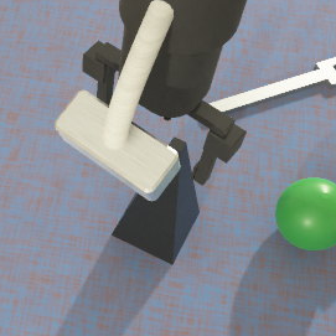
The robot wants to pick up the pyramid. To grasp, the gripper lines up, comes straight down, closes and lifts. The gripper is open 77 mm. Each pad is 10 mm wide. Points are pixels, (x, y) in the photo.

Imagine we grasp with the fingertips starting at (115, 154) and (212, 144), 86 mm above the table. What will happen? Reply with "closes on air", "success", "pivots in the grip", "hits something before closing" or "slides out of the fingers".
slides out of the fingers
